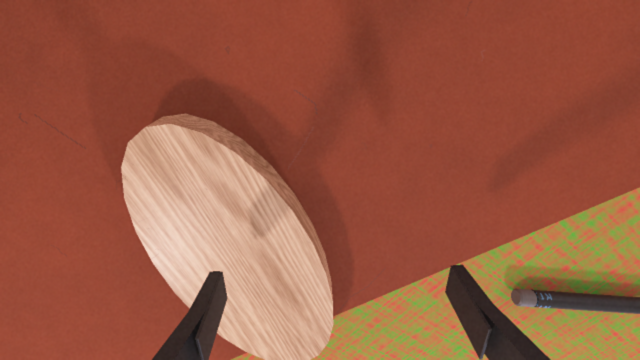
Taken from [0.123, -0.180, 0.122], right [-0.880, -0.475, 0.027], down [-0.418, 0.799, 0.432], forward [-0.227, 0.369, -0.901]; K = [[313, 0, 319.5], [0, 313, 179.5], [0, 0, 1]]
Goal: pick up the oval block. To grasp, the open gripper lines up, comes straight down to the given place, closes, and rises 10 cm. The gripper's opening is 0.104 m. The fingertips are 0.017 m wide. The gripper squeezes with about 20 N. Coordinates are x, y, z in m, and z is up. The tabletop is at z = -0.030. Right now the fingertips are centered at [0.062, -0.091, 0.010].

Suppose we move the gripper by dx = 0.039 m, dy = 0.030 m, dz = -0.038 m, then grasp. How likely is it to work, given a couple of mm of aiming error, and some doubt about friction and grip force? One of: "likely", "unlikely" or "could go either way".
likely

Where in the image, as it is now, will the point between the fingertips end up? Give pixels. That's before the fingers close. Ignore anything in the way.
[248, 247]

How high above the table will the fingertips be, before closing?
0.003 m

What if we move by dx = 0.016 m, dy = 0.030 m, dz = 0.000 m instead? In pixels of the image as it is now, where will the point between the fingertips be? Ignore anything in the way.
[278, 312]

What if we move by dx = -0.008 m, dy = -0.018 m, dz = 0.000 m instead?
[373, 260]

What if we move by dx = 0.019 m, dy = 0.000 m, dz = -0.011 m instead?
[301, 251]
